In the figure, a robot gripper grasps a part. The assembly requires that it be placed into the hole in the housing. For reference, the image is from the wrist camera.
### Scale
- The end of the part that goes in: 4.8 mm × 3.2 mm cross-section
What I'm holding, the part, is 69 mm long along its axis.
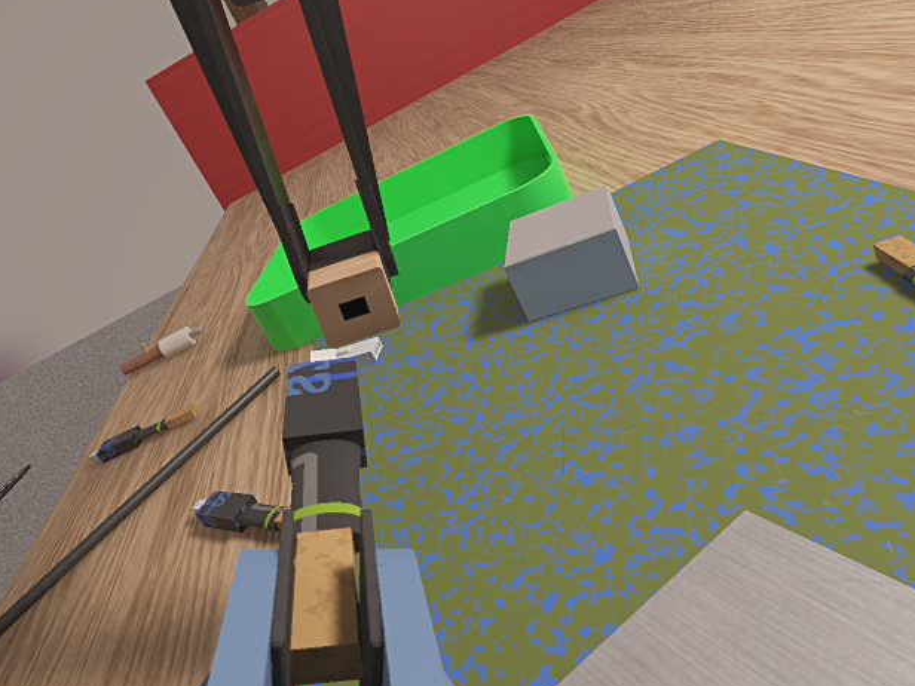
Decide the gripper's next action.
Tilt the part's back end 3.2 degrees to the far side, pivoting on its tip. Turn it 12.5 degrees counterclockwise, as seen from its back end. Shift the part 6.6 mm right and 2.4 mm to the near side. Then slide it straight in.
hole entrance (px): (354, 308)
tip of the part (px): (324, 356)
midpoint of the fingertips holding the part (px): (327, 586)
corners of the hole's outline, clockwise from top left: (339, 304), (363, 296), (369, 312), (345, 320)
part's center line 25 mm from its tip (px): (324, 425)
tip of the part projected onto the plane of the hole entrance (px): (323, 320)
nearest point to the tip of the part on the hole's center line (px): (358, 343)
